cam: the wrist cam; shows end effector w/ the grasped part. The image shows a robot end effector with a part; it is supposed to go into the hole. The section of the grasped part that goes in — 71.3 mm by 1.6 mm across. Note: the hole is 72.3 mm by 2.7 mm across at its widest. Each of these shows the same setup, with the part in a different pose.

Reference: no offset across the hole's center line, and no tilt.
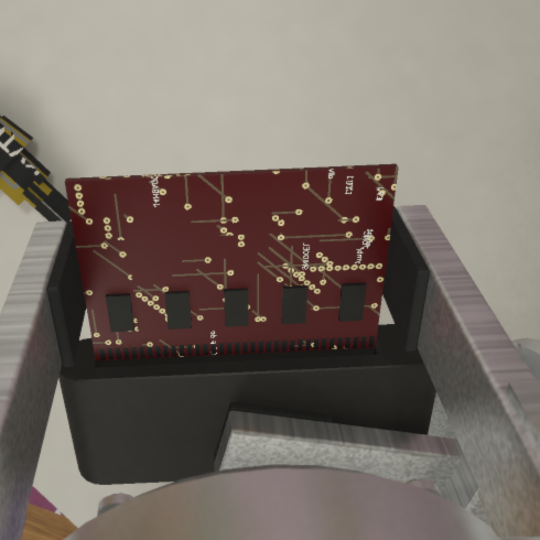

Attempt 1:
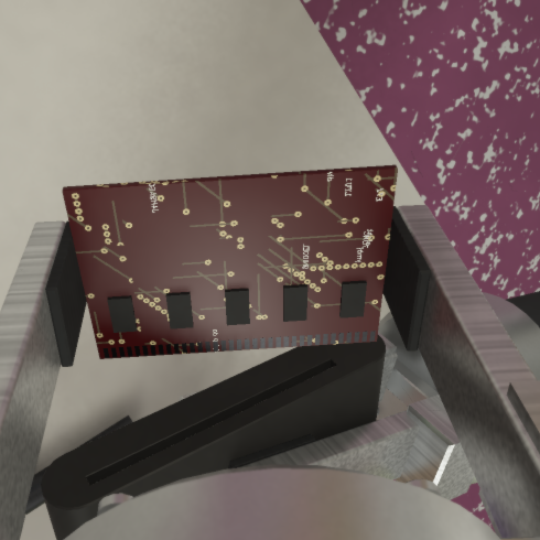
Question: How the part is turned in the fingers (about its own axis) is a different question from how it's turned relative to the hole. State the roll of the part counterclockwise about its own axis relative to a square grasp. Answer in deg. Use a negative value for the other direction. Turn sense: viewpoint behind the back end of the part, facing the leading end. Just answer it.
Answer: 0

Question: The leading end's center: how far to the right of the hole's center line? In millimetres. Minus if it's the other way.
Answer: 4.9

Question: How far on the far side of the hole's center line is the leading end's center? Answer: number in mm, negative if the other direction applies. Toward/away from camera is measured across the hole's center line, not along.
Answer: 11.5
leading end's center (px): (237, 348)
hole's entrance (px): (221, 416)
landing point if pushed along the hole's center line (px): (239, 382)

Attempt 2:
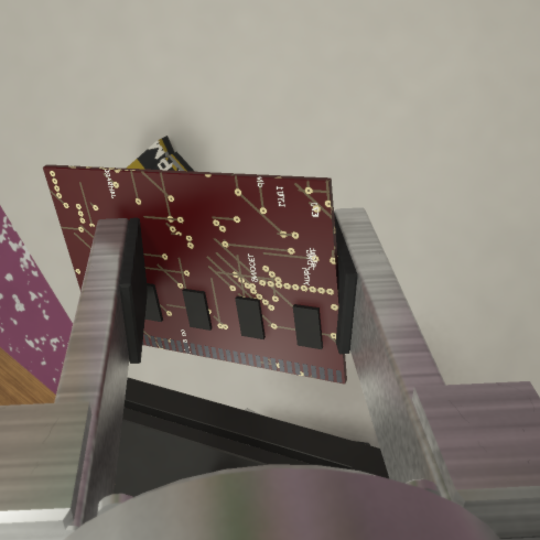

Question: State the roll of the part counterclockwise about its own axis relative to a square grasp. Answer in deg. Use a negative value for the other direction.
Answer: -28

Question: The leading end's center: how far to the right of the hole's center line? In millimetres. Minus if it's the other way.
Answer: -2.5

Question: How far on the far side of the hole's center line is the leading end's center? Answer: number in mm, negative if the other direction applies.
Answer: -4.5
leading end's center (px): (208, 356)
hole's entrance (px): (224, 433)
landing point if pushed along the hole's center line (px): (216, 446)

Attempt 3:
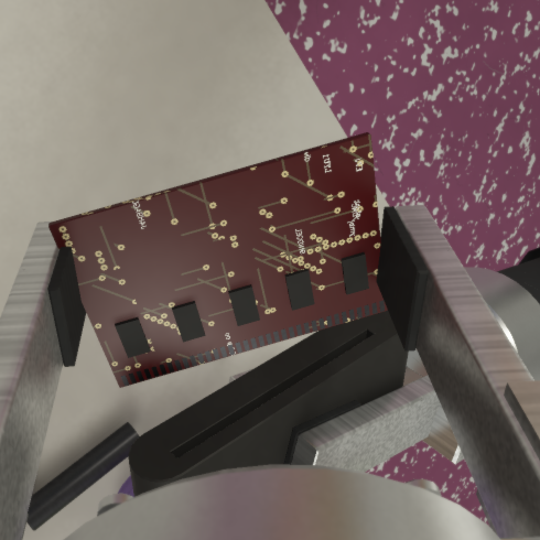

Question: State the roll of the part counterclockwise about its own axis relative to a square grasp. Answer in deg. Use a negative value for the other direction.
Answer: 8

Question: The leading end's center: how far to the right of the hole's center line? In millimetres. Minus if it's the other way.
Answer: -7.7

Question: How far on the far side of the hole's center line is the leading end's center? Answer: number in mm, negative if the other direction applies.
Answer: -2.7
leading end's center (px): (253, 347)
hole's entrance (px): (282, 386)
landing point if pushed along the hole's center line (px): (253, 392)

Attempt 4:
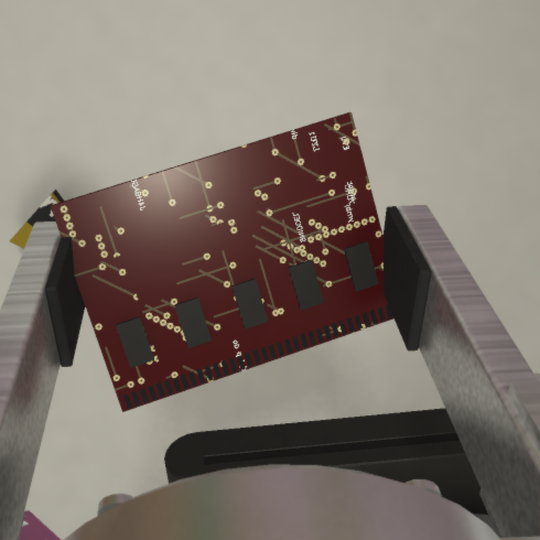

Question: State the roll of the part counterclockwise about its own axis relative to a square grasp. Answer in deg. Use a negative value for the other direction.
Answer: 8

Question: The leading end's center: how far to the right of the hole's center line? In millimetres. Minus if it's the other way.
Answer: -19.2

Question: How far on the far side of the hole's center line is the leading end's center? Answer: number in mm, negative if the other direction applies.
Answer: 3.3
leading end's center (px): (265, 362)
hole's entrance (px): (349, 446)
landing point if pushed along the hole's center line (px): (271, 437)

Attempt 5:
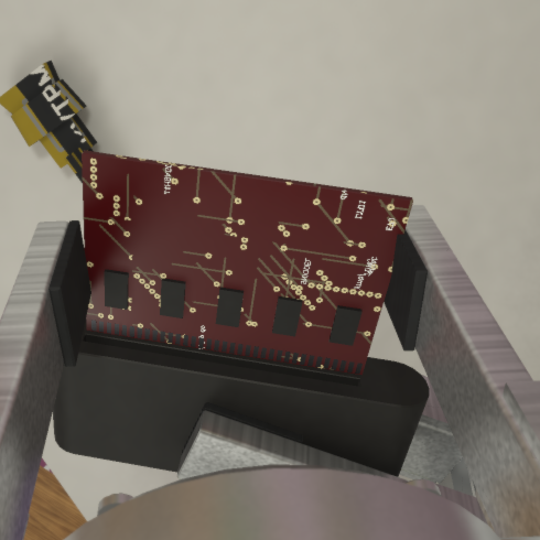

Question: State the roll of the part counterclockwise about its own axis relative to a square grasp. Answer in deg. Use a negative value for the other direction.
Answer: -10

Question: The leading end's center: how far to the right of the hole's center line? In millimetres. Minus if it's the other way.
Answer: 0.4

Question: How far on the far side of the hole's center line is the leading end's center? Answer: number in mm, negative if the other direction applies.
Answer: 0.0
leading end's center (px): (222, 350)
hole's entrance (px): (219, 359)
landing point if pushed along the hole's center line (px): (221, 359)

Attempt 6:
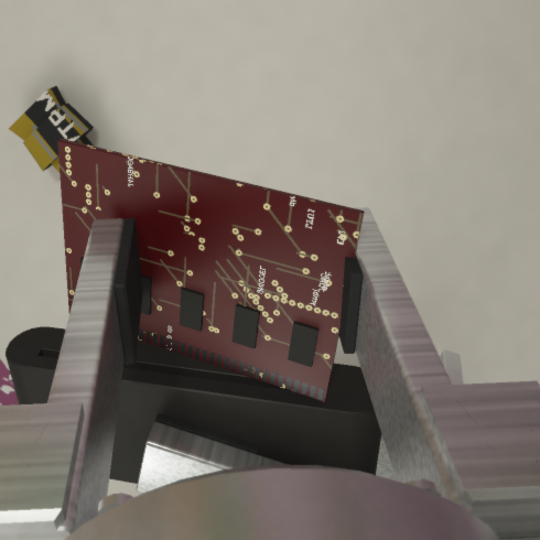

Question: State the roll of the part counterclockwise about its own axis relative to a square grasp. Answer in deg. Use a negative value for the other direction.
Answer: -25

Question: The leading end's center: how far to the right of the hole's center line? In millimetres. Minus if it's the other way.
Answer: 5.5

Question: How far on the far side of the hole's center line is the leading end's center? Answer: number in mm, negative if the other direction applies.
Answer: 0.9
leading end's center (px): (189, 355)
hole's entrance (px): (169, 369)
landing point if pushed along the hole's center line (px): (190, 365)

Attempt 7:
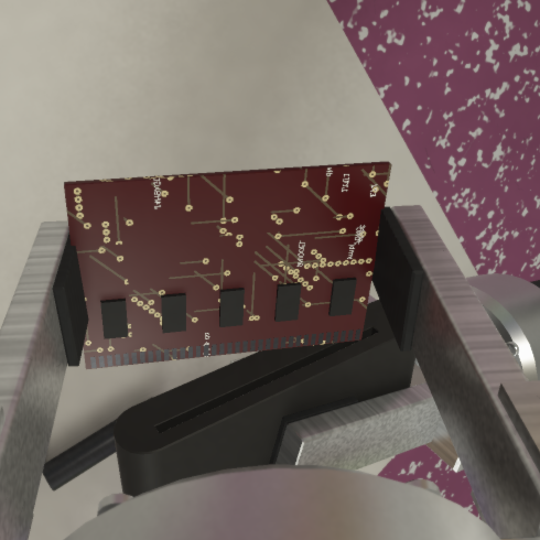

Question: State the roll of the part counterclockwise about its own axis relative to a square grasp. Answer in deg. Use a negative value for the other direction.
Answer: 8

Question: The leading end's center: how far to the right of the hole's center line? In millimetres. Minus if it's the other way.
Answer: -12.7

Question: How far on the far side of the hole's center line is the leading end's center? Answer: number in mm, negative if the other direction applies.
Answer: -6.3
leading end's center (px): (227, 352)
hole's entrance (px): (275, 375)
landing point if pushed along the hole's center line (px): (228, 390)
